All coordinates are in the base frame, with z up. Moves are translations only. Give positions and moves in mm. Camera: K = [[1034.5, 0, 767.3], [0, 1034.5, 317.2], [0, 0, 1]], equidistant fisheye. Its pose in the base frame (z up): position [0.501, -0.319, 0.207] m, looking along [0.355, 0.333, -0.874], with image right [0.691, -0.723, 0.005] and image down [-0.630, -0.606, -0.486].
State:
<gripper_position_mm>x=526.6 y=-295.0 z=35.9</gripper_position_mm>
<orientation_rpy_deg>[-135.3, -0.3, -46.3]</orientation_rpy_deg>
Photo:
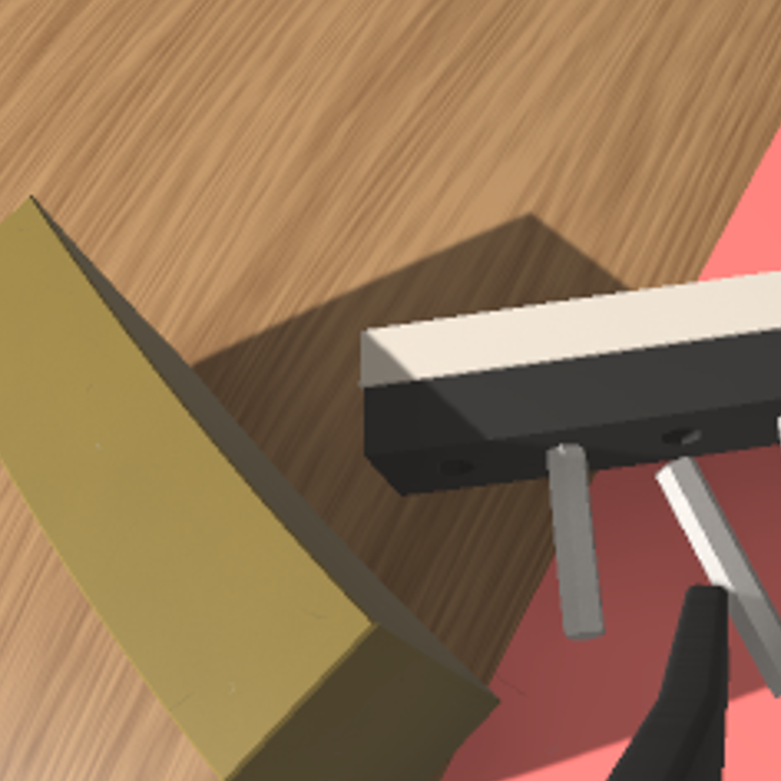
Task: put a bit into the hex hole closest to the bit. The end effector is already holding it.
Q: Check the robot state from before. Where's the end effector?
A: x=526.6 y=-295.0 z=35.9

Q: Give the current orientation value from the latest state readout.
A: [-135.3, -0.3, -46.3]
